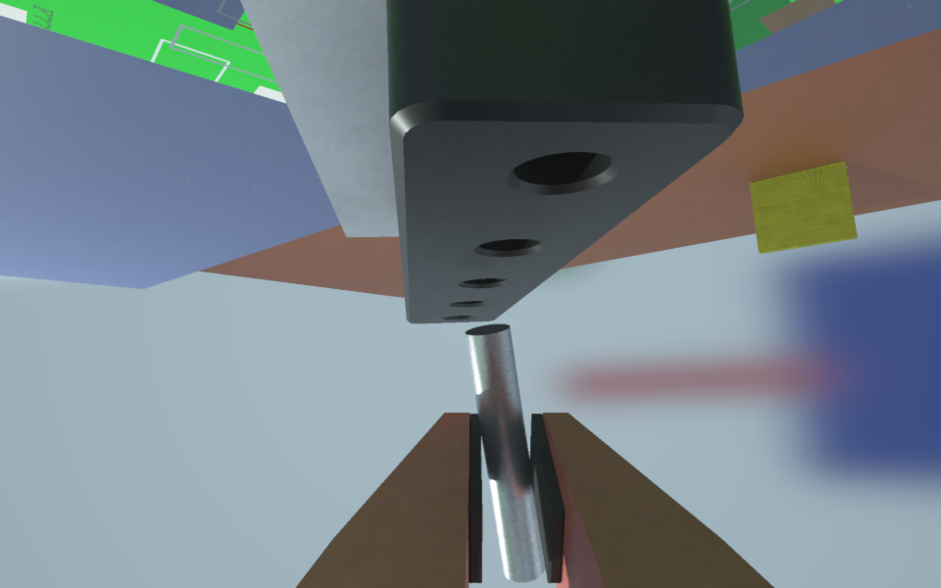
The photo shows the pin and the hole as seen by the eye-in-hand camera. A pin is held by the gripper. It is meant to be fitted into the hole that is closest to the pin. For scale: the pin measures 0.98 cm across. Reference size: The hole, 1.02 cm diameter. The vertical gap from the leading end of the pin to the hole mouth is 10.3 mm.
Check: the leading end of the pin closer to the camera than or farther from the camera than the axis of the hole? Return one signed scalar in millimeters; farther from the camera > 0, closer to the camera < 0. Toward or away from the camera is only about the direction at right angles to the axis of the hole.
-1
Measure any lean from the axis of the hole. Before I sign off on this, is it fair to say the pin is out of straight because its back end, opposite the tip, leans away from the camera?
Yes
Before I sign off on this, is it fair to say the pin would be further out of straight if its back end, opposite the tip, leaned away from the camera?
Yes
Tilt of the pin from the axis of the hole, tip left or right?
Left
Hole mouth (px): (484, 283)
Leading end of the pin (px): (487, 329)
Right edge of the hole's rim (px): (507, 282)
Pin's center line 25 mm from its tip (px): (504, 438)
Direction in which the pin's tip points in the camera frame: [-0.15, -0.98, -0.15]
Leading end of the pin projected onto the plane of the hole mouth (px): (485, 282)
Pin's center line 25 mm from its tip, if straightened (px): (493, 449)
